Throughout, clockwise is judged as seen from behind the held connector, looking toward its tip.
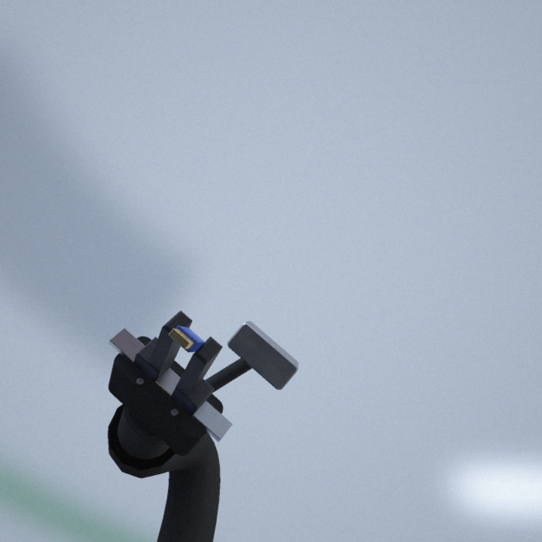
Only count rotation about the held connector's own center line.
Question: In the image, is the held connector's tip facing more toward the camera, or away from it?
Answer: Toward
